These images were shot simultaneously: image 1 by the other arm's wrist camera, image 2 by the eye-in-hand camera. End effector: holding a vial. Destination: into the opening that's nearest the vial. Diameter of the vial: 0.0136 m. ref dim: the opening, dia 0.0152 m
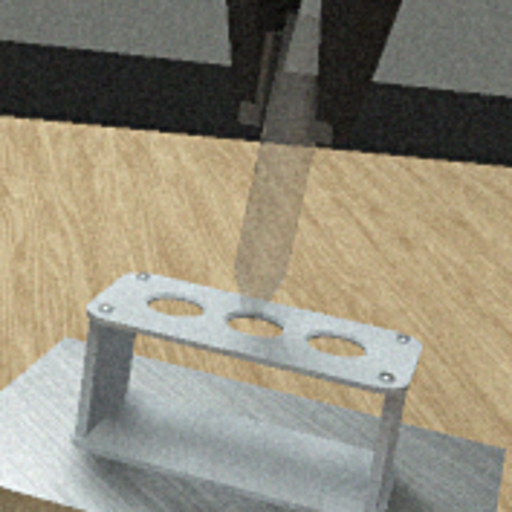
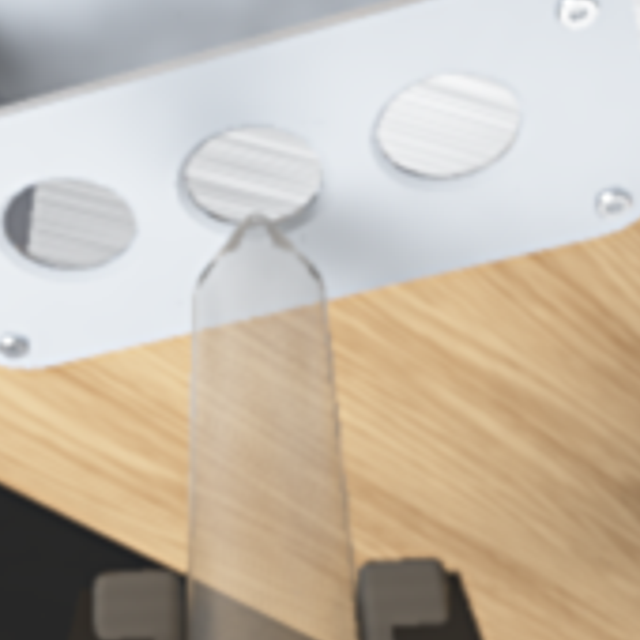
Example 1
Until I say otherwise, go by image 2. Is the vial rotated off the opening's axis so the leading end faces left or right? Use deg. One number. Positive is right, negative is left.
+1

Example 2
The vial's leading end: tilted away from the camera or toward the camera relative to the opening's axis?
away

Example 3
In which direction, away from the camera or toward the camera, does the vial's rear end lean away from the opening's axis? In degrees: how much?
8° toward

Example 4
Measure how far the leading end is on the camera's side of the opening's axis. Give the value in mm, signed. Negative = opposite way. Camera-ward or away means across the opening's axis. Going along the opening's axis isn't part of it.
-4

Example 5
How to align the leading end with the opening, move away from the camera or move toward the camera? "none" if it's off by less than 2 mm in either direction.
toward
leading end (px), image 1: x=250, y=317
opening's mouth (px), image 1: x=255, y=323
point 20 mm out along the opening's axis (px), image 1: x=267, y=250
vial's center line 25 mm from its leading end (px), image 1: x=270, y=223
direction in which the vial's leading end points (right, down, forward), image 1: [-0.21, 0.97, 0.10]
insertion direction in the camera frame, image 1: [-0.14, 0.96, 0.23]
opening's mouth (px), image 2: x=254, y=184
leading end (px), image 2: x=256, y=224
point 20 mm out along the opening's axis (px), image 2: x=263, y=326
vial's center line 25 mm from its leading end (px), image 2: x=263, y=387
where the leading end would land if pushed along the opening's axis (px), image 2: x=255, y=207
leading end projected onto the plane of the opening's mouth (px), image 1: x=248, y=326
